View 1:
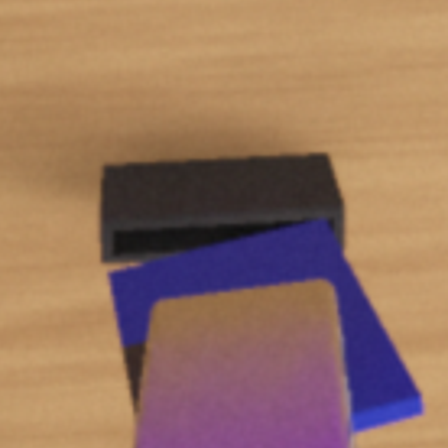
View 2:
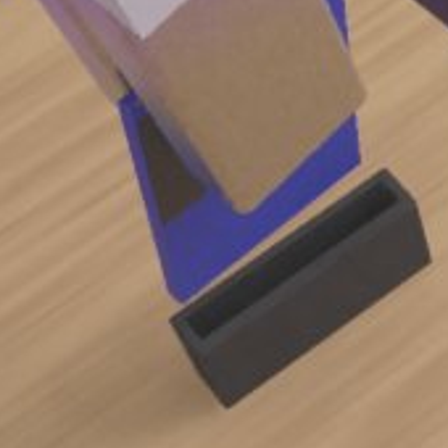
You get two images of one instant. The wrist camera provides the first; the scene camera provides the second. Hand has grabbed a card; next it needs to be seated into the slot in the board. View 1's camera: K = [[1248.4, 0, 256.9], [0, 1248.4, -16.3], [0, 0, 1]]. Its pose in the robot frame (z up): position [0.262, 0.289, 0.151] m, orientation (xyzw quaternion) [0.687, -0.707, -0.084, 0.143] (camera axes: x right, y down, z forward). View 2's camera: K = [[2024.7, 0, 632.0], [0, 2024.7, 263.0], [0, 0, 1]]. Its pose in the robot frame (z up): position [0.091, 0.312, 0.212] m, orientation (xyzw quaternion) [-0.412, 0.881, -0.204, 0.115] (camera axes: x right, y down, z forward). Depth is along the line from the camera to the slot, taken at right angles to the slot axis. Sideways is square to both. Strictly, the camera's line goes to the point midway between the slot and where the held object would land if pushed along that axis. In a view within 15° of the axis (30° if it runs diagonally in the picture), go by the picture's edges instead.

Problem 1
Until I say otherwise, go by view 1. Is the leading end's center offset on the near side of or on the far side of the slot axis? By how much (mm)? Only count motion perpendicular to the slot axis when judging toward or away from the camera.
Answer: Near side, 1.6 mm

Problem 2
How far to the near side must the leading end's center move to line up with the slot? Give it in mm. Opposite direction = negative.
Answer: -1.6

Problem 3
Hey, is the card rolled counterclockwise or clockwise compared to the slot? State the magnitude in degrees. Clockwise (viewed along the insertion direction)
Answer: Counterclockwise, 7.7°

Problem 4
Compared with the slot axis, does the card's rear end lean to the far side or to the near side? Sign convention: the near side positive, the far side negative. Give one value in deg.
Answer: +0.1

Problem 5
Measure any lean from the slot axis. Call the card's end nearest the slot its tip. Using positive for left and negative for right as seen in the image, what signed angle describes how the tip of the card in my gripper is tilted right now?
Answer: 7.1°

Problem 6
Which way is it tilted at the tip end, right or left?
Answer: left
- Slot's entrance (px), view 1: (224, 237)
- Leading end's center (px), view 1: (218, 252)
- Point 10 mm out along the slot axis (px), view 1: (230, 285)
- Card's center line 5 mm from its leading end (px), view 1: (227, 276)
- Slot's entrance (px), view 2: (293, 258)
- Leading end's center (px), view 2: (267, 227)
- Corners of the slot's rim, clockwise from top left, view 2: (184, 319), (382, 179), (399, 200), (201, 340)
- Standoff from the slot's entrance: 5.8 mm
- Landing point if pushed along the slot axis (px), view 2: (277, 254)
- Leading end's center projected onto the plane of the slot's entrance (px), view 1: (215, 225)

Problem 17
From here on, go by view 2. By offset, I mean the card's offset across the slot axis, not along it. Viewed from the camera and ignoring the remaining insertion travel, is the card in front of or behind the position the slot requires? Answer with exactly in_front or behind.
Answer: behind

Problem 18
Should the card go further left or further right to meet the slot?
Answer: right

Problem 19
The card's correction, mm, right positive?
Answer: 1.3 mm
